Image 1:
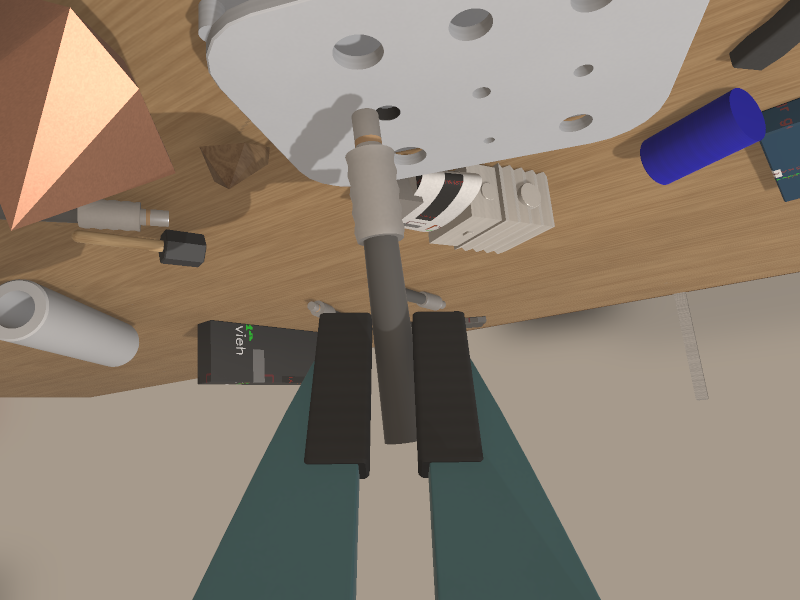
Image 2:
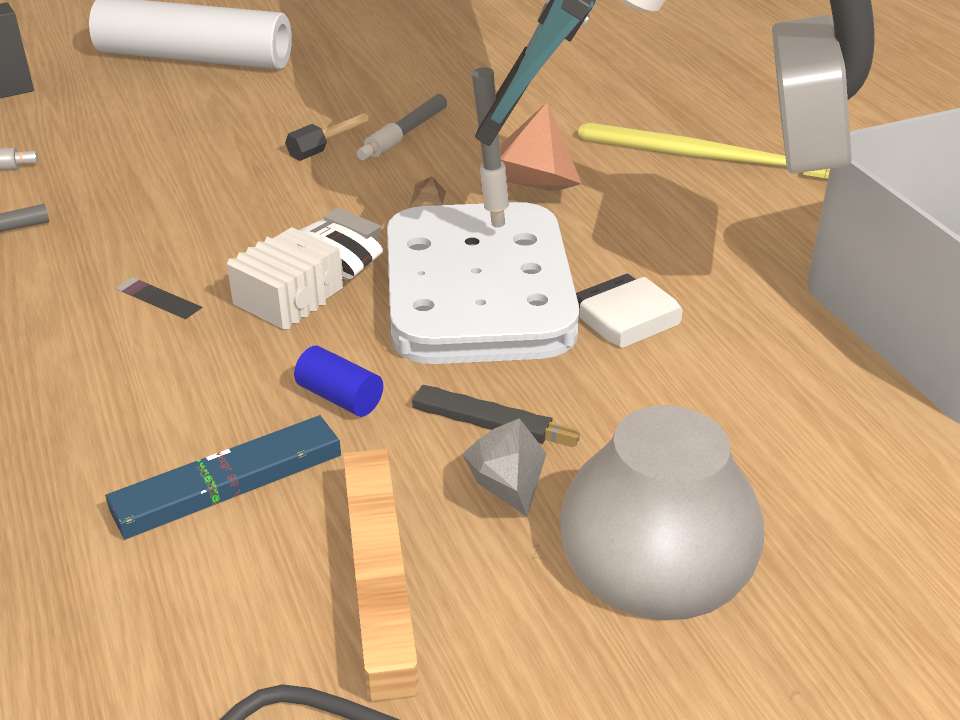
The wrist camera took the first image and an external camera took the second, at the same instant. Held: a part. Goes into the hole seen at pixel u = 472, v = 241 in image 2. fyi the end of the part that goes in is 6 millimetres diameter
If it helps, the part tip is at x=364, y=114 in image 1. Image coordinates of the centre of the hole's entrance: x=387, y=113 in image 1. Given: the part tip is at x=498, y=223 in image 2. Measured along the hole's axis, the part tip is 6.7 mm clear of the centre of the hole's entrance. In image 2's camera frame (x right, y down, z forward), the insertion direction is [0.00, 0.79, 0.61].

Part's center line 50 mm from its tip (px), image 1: x=393, y=338
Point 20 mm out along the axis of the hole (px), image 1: x=394, y=188
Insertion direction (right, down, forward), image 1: [-0.08, -0.97, 0.23]
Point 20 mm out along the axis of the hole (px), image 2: x=471, y=201
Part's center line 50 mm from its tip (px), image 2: x=487, y=120
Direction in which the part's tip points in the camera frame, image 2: [0.10, 0.77, 0.64]
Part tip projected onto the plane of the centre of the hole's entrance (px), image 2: x=498, y=237
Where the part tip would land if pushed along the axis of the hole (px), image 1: x=362, y=88
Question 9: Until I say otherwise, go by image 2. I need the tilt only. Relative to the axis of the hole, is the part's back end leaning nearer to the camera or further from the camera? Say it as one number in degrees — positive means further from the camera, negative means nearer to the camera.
-2
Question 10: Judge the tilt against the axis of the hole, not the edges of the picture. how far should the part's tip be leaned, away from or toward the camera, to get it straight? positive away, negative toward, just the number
-2°
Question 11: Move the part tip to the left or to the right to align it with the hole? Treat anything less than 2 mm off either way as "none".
Left
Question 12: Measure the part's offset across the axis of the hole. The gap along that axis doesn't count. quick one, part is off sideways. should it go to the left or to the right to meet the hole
to the left
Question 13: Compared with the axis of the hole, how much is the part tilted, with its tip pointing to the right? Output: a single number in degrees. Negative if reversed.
+6
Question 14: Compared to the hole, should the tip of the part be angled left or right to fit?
Left.
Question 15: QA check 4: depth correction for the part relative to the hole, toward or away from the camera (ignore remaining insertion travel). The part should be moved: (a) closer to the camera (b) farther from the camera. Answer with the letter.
a
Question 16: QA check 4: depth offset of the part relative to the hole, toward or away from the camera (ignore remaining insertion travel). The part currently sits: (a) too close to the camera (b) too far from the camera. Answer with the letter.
b
